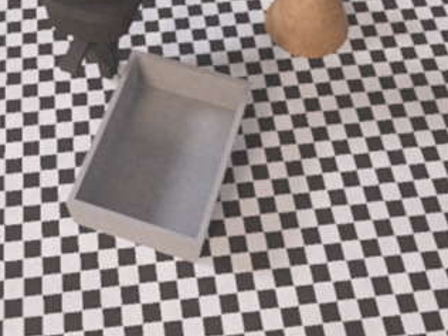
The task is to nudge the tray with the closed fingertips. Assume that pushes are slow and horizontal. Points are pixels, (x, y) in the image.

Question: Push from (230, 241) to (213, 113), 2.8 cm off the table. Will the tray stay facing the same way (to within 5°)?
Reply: No
